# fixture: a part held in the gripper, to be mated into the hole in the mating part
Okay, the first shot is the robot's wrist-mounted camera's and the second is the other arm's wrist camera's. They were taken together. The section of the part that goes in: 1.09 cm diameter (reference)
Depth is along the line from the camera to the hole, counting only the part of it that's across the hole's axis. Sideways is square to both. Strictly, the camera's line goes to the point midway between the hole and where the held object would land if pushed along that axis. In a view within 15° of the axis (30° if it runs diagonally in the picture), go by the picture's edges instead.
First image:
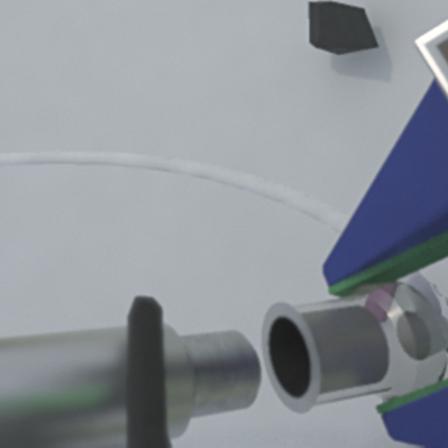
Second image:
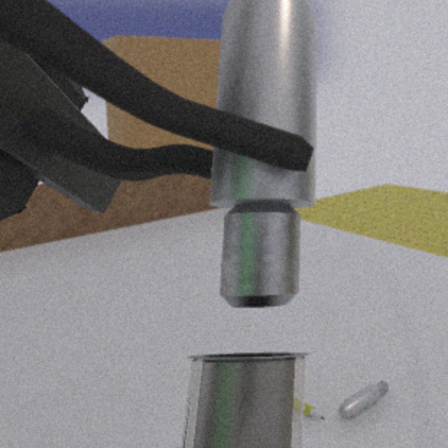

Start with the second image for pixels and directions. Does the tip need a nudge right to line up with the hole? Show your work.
Tip at (259, 305), hole at (250, 355)
Gap along the axis ≈ 6.2 mm
Pushed straight in, it lands at (255, 354)
Its miss has a component of 5.3 px right
Scale that way ≈ 7.73 px/mm
Offset = 5.3 / 7.73 = 0.7 mm
So: no
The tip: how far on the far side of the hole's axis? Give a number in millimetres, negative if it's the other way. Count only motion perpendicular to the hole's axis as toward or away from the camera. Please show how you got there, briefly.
The second image: tip at (259, 305), hole at (250, 355)
The first image: tip at (246, 367), hole at (288, 356)
Let g be the gap along the axis, d the offset away from the second image's camera, and s the offset to the right in the second image
s ≈ 0.7 mm
In the second image it looks 6.3 mm out along the axis: 1.0 g + 0.04 d = 6.3
In the first image it looks 0.5 mm across the axis (down is positive): 0.47 d - 0.88 s = 0.5
Solving: g = 6.2 mm, d = 2.4 mm
So: 2.4
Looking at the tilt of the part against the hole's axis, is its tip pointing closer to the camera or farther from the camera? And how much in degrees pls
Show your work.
If it were straight, the part would be seen about 92° from end-on
It's seen about 86° from end-on
Its back end leans 92 - 86 = 6° closer to the camera, so its tip points farther from the camera
So: 6 degrees farther
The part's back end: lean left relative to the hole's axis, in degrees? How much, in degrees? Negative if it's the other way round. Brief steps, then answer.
Tip at (259, 305)
30 mm back along its center line: (267, 101)
If it were straight, that would be at (274, 109)
The difference has a component of 7.2 px left
At about 6.4 px/mm, that's 7.2 / 6.4 = 1.1 mm
Its back end leans asin(1.1 / 30) = 2° that way, so its tip points right
So: 2
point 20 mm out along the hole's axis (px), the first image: (167, 376)
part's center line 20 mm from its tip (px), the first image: (127, 384)
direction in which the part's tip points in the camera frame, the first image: [0.89, 0.08, 0.46]
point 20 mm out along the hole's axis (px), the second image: (262, 204)
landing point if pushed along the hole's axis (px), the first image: (281, 361)
